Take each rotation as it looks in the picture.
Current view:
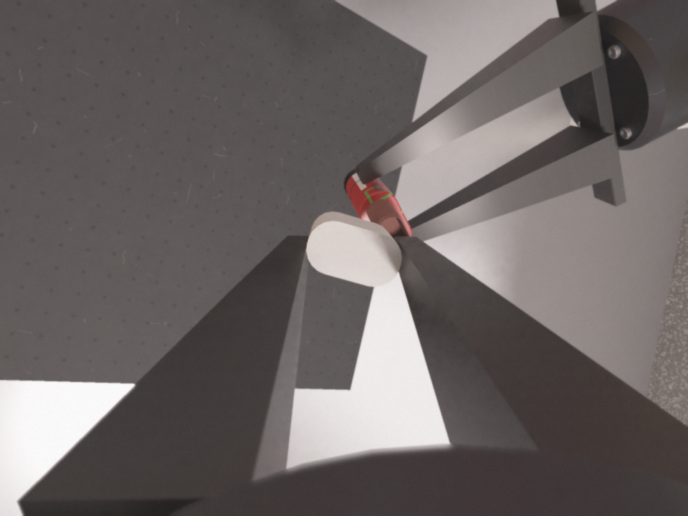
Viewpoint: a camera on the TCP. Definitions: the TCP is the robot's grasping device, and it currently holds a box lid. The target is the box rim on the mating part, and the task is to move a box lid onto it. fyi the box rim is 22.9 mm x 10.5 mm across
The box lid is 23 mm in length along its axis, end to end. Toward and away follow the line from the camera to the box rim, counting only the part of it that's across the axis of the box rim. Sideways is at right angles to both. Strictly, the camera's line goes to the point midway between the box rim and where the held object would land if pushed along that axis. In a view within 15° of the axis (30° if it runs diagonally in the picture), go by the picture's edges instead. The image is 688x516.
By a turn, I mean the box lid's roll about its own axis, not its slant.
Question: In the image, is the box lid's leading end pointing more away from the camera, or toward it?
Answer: Away
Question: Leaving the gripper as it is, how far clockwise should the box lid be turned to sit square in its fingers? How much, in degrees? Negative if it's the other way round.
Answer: -16
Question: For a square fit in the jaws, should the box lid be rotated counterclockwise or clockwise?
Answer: Counterclockwise
